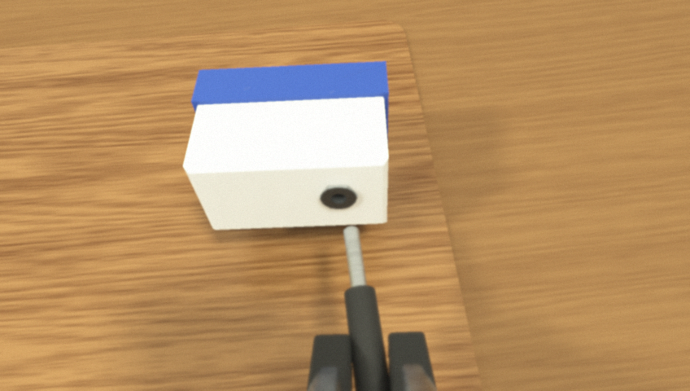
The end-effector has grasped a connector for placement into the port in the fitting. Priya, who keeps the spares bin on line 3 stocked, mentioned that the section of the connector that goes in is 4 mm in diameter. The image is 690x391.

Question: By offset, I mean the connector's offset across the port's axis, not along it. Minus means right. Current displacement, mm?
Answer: -3.2 mm
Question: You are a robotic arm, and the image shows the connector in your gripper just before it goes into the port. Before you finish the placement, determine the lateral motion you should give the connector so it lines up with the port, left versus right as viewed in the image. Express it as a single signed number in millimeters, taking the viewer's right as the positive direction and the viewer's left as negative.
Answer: -3.2 mm
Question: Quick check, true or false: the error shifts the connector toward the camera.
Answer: True
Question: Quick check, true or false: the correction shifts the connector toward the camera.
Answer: False
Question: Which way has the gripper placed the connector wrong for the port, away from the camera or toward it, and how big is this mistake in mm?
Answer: Toward the camera, 0.7 mm.
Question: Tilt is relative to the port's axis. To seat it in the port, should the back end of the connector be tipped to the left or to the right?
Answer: left
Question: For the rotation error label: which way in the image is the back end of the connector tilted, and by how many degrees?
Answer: Right, 6°
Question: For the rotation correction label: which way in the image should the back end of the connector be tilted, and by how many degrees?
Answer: Left, 6°
